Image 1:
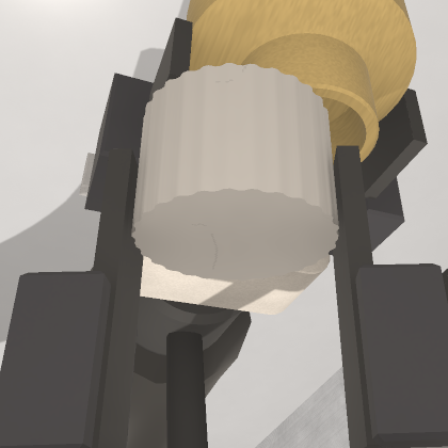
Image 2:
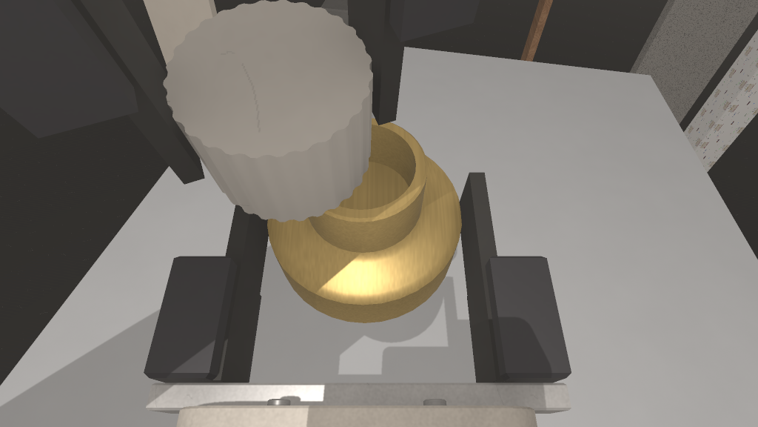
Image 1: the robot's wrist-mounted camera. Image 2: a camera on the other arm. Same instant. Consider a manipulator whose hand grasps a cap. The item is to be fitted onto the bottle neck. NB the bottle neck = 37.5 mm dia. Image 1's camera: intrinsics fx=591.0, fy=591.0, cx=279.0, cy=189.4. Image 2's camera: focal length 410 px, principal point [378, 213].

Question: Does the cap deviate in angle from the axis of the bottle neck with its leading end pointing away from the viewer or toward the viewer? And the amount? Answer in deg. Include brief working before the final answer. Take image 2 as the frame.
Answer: Leading end at [292, 150]
30 mm back along its center line: [270, 72]
If it were straight, that would be at [267, 61]
The difference has a component of 10.5 px toward the viewer
At about 3.06 px/mm, that's 10.5 / 3.06 = 3.4 mm
Its rear end leans asin(3.4 / 30) = 7° that way, so its leading end points away from the viewer
Answer: 7 degrees away
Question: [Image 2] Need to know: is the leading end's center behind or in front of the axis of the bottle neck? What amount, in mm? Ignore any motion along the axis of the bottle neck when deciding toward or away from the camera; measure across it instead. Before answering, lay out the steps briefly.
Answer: Image 2: leading end at [292, 150], bottle neck at [362, 163]
Image 1: leading end at [237, 126], bottle neck at [306, 140]
Let g be the gap along the axis, d the offset away from image 2's camera, and s the offset to the right in image 2
s ≈ -18.7 mm
In image 2 it looks 4.8 mm out along the axis: 0.62 g + 0.78 d + 0.1 s = 4.8
In image 1 it looks -4.8 mm out along the axis: 0.74 g - 0.64 d + 0.2 s = -4.8
Solving: g = 3.5 mm, d = 5.7 mm
Answer: 5.7 mm behind
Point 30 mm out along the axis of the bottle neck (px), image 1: [315, 238]
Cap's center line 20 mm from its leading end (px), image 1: [237, 198]
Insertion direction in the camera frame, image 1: [-0.04, -0.79, 0.61]
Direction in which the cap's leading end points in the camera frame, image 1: [-0.03, -0.86, 0.51]
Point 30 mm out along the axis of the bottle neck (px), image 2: [357, 80]
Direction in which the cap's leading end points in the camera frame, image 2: [-0.04, 0.42, 0.91]
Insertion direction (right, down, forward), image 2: [0.00, 0.52, 0.86]
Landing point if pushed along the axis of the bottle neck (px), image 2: [294, 158]
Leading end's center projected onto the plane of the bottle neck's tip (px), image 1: [237, 116]
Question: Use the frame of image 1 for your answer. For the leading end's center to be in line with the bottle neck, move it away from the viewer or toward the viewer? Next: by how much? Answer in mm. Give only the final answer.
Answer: 9.9 mm away
